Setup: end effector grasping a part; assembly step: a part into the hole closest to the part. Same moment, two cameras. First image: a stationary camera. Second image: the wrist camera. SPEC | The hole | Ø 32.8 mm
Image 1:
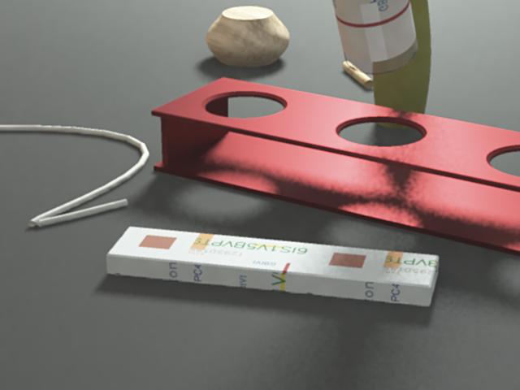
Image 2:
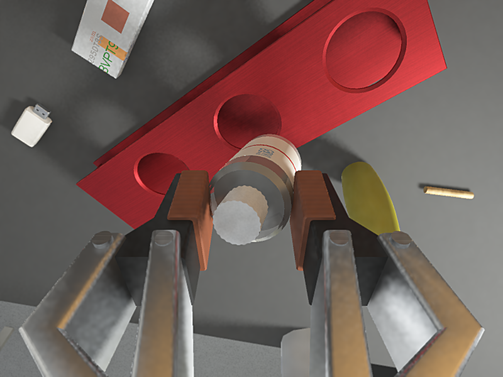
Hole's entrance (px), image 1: (381, 131)
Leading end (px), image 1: (381, 56)
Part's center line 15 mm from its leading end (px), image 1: (375, 24)
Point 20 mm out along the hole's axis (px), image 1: (382, 81)
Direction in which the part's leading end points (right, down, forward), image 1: [0.22, 0.76, 0.62]
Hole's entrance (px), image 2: (247, 125)
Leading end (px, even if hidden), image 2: (270, 163)
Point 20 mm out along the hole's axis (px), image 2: (244, 144)
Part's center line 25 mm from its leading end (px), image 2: (260, 181)
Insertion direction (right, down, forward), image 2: [0.05, -0.64, 0.77]
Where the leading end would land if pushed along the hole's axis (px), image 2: (271, 136)
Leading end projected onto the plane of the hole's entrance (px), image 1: (379, 119)
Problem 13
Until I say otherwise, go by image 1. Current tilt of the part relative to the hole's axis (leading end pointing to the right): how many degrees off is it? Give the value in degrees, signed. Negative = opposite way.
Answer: 11
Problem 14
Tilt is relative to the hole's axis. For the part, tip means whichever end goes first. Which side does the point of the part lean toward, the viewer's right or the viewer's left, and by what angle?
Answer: The viewer's right, 11°
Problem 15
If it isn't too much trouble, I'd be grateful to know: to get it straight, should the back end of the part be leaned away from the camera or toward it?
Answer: Away
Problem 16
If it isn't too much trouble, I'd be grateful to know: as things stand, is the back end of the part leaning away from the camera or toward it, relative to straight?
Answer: Toward
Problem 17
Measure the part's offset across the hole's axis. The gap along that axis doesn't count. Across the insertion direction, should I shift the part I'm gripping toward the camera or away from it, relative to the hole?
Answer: I should shift it toward the camera.
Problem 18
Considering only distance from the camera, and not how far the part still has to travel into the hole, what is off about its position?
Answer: It is too far from the camera
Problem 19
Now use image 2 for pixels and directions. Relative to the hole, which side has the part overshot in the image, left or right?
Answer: Right
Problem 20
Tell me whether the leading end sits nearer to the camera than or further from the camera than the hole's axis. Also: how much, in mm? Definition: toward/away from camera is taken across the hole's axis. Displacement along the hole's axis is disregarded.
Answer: Further, 5.6 mm
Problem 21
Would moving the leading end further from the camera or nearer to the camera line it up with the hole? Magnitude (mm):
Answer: Nearer, 5.6 mm
